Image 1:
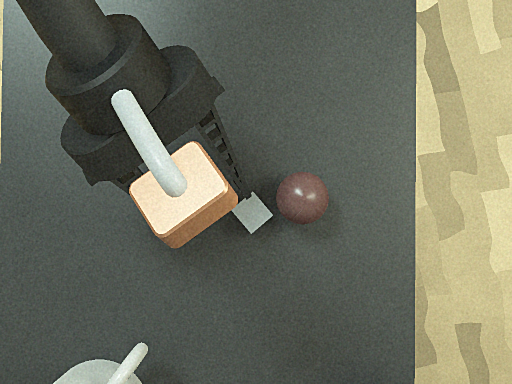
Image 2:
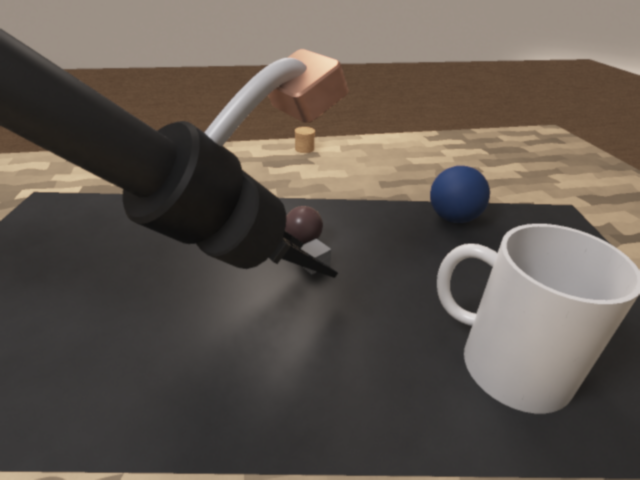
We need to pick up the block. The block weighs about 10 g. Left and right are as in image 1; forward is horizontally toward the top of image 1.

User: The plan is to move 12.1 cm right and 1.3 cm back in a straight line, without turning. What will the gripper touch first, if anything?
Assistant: The ball
